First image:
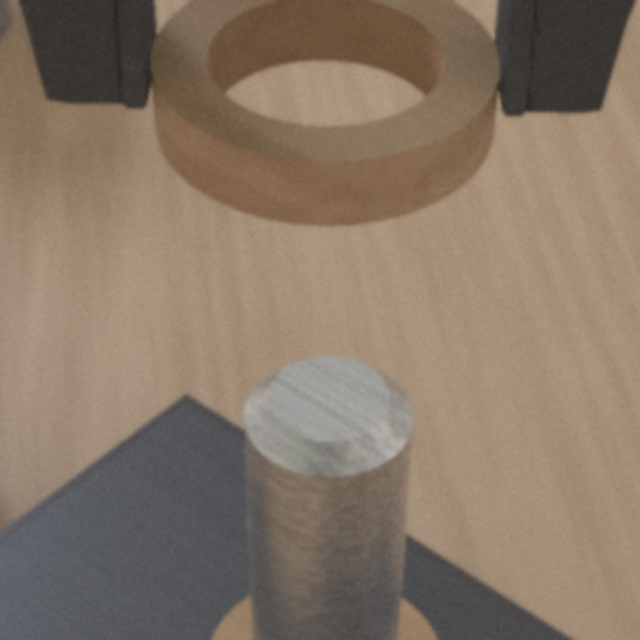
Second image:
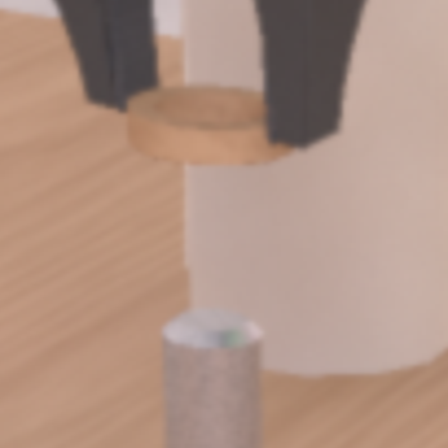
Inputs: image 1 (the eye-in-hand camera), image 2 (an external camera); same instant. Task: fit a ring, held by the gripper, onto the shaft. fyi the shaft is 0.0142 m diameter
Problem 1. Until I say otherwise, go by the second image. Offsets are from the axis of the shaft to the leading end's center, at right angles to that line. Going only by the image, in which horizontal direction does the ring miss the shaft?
Rightward
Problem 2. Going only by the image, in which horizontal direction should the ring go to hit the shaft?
Leftward
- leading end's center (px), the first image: (325, 123)
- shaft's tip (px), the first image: (329, 397)
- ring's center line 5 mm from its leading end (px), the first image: (325, 62)
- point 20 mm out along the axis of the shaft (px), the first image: (332, 202)
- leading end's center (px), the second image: (213, 143)
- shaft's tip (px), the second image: (211, 319)
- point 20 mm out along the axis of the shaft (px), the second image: (209, 189)
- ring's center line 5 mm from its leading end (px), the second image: (212, 110)
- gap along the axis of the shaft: 27.1 mm
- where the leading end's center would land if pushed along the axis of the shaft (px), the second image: (216, 320)
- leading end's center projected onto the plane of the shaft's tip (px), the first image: (322, 399)
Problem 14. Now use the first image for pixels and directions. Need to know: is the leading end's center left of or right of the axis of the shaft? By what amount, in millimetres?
left, 0.6 mm
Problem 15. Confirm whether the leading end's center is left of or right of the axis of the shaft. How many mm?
left, 0.6 mm
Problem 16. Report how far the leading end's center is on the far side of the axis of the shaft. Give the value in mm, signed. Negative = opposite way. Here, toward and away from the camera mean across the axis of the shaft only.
-0.2
